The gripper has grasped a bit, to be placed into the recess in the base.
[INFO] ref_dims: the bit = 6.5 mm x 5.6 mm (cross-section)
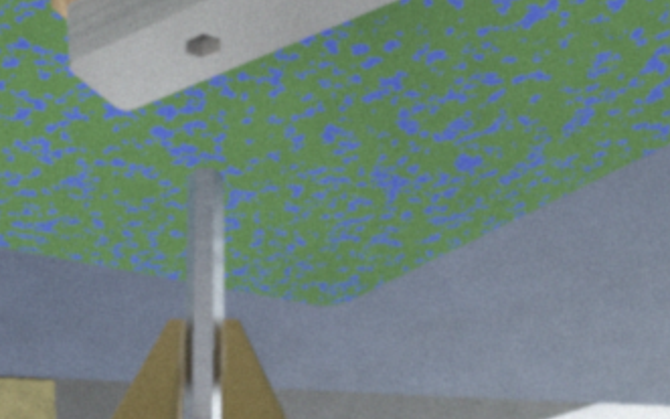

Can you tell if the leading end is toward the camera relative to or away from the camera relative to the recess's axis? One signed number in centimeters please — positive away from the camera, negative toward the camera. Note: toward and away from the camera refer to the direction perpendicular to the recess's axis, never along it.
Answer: 0.28
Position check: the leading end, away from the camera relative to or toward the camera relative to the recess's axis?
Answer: away
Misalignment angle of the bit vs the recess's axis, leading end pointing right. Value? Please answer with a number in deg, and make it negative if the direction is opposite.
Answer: 6
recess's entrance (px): [203, 47]
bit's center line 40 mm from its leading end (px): [203, 387]
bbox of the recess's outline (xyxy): [186, 35, 219, 58]
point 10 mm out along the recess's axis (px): [208, 91]
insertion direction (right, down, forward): [-0.11, -0.93, 0.34]
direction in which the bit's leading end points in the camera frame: [0.00, -0.95, 0.32]
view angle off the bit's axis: 62 degrees
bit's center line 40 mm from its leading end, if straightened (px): [229, 384]
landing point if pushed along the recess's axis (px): [192, 57]
